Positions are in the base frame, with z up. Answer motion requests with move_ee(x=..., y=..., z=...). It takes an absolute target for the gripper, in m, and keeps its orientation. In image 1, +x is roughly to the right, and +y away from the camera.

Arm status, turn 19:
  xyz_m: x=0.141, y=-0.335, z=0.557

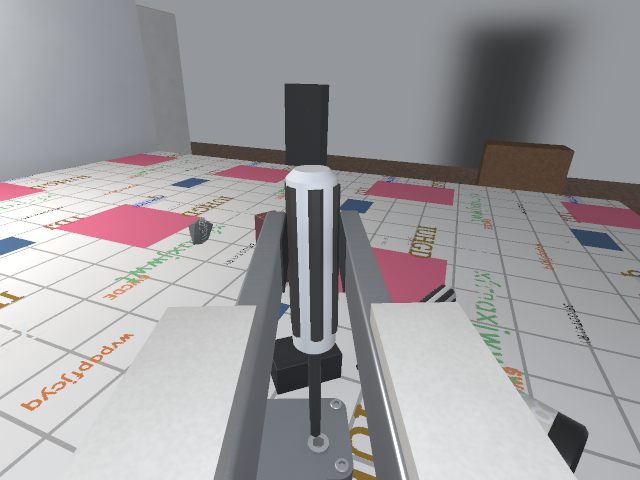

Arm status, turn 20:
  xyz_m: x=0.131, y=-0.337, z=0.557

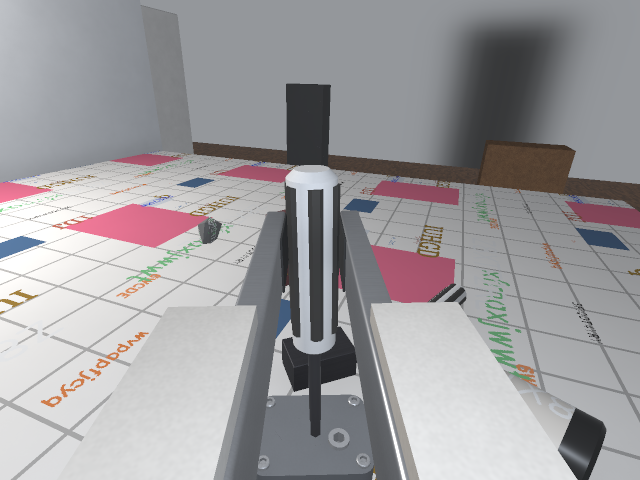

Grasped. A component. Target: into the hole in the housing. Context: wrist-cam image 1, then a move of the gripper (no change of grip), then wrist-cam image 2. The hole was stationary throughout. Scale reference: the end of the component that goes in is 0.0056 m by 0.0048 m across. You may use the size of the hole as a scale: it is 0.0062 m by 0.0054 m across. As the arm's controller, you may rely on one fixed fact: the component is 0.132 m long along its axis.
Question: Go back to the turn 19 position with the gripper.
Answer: move_ee(x=0.141, y=-0.335, z=0.557)
